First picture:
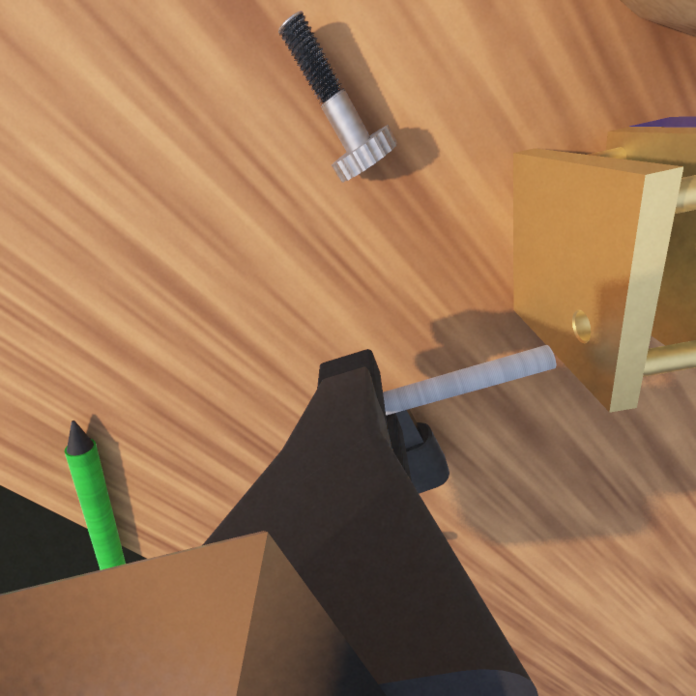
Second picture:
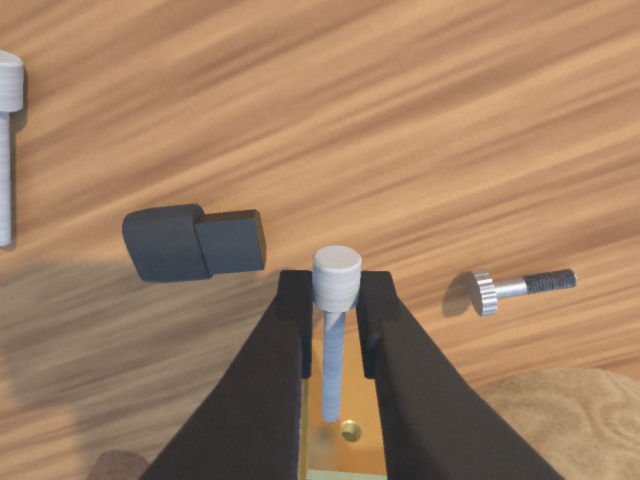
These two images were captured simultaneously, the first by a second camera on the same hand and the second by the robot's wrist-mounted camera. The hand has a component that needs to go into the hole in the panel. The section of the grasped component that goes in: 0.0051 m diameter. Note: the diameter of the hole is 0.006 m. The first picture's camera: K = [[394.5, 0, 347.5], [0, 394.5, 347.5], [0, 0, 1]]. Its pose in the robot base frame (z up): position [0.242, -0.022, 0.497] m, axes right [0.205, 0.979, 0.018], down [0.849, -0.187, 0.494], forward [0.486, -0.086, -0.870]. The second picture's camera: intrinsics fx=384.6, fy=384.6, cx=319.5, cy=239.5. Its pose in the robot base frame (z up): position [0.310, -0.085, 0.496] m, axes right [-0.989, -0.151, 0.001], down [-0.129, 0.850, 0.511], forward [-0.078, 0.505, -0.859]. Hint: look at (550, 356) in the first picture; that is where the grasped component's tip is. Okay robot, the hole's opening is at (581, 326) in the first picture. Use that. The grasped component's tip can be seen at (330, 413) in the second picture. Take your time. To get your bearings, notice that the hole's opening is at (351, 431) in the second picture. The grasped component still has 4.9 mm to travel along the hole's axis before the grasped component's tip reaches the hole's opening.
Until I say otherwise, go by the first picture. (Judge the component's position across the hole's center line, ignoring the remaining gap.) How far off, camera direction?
5.0 mm too far from the camera.
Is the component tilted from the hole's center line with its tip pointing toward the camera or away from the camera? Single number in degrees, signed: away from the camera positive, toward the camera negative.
-5
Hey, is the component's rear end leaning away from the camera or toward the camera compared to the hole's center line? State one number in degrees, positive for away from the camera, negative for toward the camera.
5
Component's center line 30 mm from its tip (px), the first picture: (410, 396)
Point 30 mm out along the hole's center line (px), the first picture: (427, 355)
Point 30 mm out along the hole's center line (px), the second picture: (374, 359)
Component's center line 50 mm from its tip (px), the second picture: (336, 267)
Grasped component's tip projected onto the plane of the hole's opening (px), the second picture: (327, 424)
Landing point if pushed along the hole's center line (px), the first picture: (574, 352)
